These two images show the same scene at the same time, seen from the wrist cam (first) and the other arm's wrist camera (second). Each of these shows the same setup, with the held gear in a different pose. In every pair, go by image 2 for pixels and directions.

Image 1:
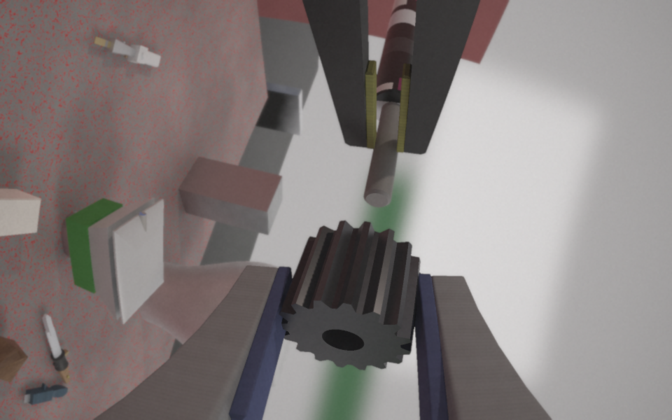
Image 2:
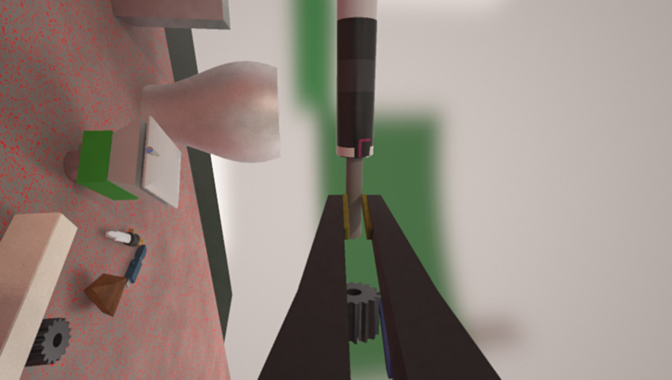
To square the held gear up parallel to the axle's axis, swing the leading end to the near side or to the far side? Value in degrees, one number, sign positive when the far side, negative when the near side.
-10.8
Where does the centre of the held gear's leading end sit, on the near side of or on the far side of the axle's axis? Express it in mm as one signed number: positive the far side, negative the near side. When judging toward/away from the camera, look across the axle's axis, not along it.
-8
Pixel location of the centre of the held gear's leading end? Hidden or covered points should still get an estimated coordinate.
(353, 292)
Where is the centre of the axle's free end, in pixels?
(353, 236)

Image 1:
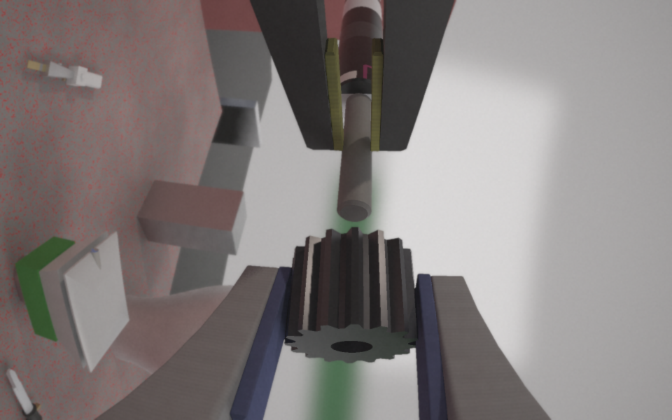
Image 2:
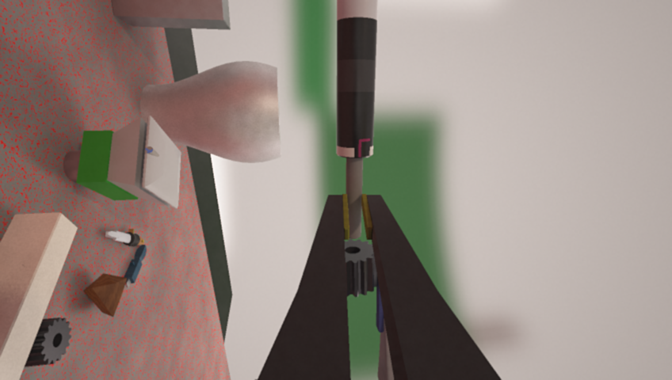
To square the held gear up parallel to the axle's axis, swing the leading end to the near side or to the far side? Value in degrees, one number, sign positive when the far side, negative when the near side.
0.2
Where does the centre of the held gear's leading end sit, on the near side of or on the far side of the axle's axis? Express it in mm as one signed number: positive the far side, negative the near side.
3
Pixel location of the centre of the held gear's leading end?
(352, 250)
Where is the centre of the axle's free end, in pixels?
(353, 236)

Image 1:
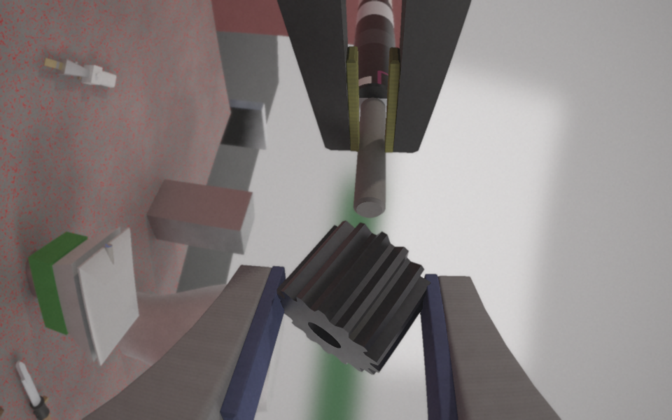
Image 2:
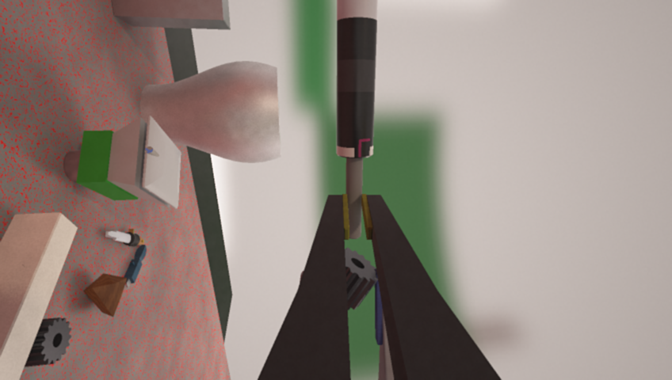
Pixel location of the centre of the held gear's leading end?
(357, 263)
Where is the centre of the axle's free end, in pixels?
(353, 236)

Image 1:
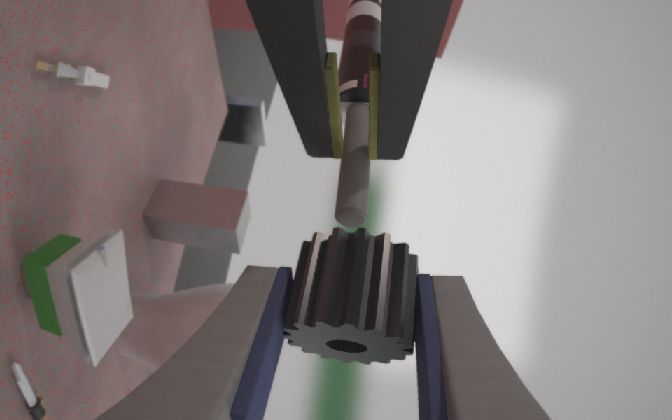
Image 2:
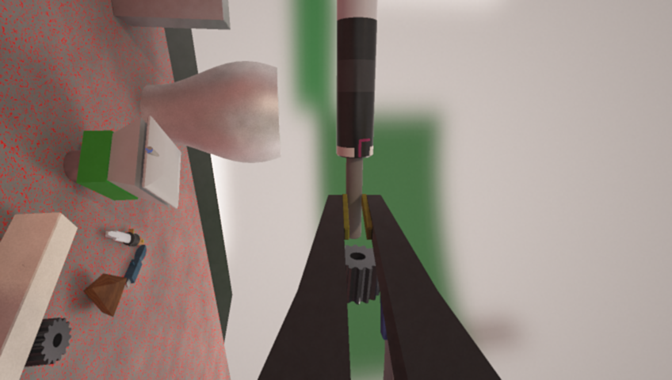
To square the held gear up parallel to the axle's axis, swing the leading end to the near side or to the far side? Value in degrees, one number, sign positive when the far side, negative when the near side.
-0.2
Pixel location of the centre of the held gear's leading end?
(357, 256)
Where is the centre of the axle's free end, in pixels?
(353, 236)
